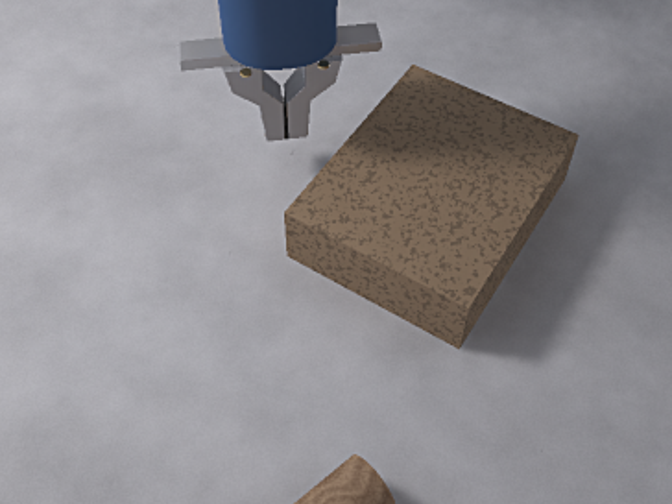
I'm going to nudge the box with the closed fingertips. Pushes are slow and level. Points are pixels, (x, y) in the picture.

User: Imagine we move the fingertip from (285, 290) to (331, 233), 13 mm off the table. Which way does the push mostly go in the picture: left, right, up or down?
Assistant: up

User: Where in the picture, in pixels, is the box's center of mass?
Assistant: (434, 195)

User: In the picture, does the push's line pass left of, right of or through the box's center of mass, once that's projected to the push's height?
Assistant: Left of it

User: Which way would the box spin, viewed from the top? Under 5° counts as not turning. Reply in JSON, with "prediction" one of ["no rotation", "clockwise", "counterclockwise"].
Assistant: {"prediction": "clockwise"}
